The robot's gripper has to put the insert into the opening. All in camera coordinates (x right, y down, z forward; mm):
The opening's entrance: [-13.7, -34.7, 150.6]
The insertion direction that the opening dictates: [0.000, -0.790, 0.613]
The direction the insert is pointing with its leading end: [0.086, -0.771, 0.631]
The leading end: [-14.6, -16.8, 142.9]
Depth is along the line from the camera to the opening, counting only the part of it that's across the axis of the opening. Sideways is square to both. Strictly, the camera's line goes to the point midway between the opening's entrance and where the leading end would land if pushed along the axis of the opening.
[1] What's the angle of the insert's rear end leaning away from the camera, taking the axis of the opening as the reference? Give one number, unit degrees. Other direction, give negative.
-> -1

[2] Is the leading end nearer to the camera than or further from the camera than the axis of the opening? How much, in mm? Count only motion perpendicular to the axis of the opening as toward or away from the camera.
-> 5 mm further

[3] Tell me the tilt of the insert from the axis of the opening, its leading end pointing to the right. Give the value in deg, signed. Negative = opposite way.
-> +5
